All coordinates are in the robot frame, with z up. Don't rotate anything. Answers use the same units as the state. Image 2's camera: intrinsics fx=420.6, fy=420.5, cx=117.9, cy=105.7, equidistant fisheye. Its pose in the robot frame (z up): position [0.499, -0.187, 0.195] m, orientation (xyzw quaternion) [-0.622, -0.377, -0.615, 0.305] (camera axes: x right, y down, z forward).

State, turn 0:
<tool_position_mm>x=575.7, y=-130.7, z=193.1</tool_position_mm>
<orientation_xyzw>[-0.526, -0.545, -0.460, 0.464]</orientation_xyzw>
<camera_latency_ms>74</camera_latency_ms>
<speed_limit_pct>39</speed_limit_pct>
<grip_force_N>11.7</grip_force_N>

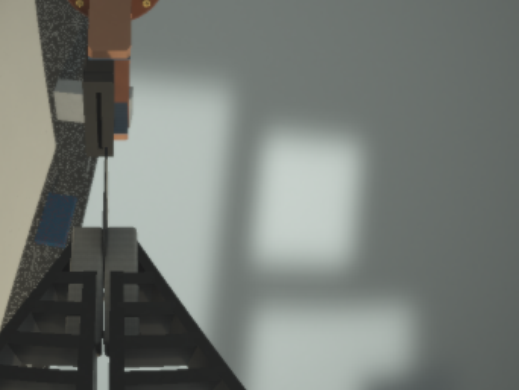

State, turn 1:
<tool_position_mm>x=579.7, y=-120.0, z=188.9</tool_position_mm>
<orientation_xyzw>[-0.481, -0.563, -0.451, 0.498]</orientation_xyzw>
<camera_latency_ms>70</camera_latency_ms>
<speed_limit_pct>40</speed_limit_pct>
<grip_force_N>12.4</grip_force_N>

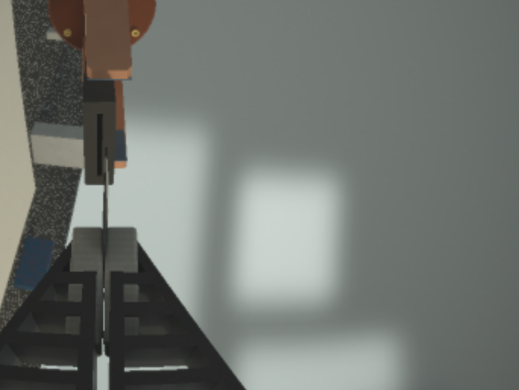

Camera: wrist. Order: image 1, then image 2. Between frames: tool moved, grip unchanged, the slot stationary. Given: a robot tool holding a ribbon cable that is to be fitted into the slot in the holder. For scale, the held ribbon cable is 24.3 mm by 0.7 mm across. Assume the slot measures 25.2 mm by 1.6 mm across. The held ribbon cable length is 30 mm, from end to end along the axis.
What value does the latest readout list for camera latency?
70 ms

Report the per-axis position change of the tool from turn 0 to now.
x=4.0, y=10.7, z=-4.2
